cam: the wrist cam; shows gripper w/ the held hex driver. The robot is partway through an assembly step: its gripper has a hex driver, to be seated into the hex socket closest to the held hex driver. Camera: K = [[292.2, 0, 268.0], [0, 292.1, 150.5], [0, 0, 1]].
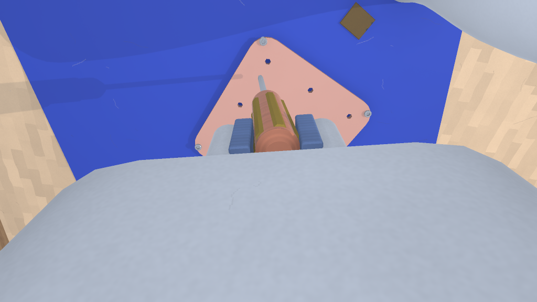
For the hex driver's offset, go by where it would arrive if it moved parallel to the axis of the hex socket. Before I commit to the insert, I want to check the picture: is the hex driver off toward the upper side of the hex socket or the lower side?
It's off toward the lower side in the picture.

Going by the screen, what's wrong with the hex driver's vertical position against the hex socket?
It's low

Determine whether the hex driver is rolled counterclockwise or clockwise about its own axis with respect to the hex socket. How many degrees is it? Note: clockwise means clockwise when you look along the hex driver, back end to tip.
Unclear from this view: probably between 1° clockwise and 45° counterclockwise. I'd look again from closer, or from another side.

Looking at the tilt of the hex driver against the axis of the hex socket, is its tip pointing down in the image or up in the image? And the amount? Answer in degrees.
down, 4°

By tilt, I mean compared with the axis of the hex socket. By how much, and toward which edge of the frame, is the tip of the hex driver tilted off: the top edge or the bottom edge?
4° toward the bottom edge

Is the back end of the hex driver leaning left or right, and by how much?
Right, 4°

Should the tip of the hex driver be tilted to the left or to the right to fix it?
The tip should be tilted to the right.

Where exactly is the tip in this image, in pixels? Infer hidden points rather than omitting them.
(260,77)

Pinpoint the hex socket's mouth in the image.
(267,61)

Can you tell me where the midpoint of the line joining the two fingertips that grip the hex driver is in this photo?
(274,136)

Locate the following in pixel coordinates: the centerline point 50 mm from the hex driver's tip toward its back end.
(264,96)

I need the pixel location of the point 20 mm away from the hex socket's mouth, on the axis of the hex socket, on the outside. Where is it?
(268,68)

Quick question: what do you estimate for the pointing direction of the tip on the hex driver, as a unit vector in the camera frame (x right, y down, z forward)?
[-0.07, -0.43, 0.90]

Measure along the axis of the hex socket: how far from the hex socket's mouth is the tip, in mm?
Can't tell exactly from nearly end-on: probably 0 to 16 mm. A look from the side would settle it.

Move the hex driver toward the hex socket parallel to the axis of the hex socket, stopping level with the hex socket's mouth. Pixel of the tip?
(260,73)

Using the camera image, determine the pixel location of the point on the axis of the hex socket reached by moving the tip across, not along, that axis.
(267,64)
